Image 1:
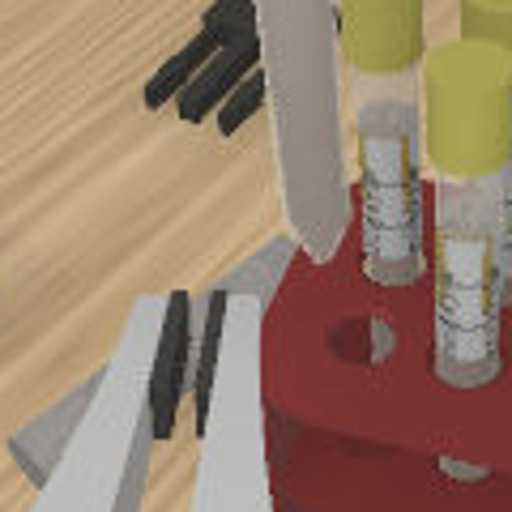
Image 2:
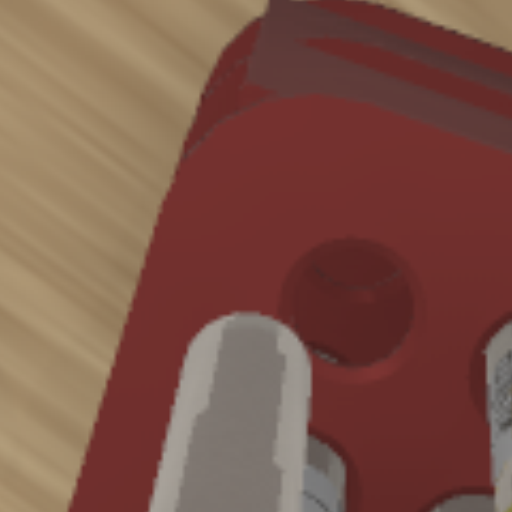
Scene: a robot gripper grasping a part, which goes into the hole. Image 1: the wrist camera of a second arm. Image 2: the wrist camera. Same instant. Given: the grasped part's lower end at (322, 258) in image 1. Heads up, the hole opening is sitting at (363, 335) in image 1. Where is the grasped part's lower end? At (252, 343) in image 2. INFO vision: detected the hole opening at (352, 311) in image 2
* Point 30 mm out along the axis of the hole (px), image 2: (343, 421)
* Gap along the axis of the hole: 2.54 cm
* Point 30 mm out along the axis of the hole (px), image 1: (352, 199)
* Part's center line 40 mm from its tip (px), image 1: (297, 26)
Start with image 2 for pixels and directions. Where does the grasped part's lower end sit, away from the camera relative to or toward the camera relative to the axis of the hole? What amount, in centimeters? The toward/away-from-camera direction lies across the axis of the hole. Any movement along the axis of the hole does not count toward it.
Toward, 0.35 cm
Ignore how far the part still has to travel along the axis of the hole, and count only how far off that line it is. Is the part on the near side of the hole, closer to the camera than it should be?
Yes
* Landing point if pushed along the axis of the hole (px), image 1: (334, 370)
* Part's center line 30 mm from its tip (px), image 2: (231, 473)
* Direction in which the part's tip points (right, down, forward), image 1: [0.07, 0.68, 0.73]
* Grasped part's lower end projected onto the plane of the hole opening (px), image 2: (269, 257)
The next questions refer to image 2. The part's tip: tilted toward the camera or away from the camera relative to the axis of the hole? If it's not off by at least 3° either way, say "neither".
neither
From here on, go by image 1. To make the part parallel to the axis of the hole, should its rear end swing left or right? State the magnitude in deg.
0.0°
